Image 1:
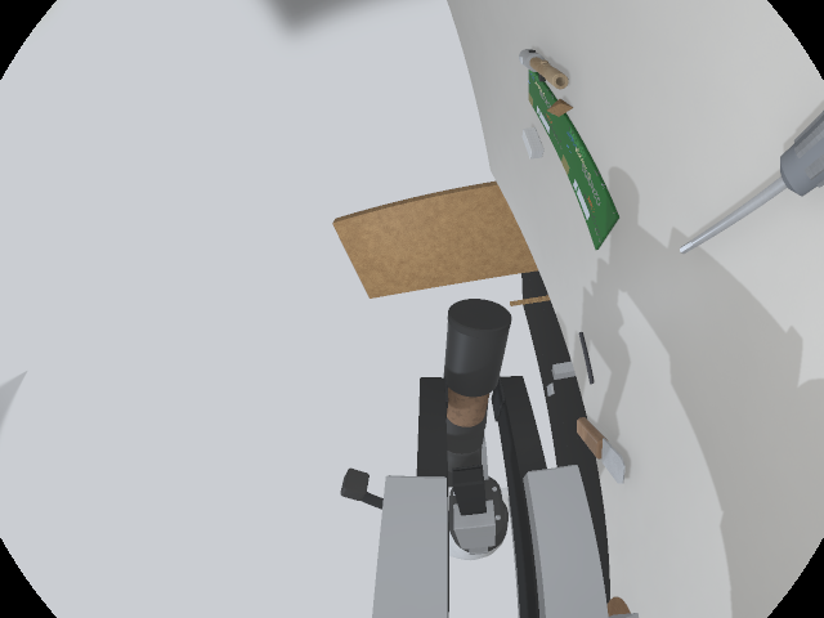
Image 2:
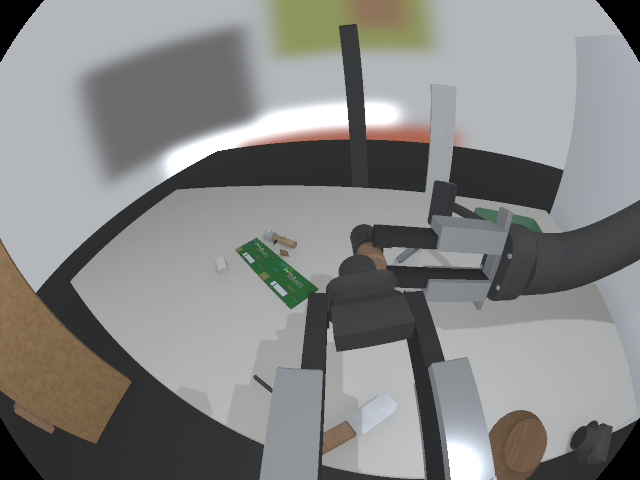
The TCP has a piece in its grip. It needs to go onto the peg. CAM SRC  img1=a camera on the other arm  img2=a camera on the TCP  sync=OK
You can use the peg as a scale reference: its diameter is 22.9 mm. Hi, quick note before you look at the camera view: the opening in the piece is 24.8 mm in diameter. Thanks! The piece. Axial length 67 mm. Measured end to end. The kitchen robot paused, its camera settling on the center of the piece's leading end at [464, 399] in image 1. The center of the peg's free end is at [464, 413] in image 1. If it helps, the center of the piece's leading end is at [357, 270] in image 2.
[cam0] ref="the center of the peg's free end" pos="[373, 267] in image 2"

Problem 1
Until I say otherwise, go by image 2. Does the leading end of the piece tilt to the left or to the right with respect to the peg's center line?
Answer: Left

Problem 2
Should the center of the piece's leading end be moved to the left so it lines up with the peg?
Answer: No

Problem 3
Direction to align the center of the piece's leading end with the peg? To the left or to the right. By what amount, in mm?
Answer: Right, 13.3 mm

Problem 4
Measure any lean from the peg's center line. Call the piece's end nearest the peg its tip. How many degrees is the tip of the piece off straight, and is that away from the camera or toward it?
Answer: 6.4°, toward the camera

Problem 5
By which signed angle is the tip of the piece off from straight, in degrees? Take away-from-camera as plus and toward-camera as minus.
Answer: -6.4°
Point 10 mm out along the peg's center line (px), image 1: [462, 424]
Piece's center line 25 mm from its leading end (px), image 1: [463, 426]
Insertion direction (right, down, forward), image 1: [0.00, -0.88, -0.48]
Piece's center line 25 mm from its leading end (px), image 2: [362, 290]
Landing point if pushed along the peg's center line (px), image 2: [356, 268]
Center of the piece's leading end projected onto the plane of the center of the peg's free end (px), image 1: [464, 397]
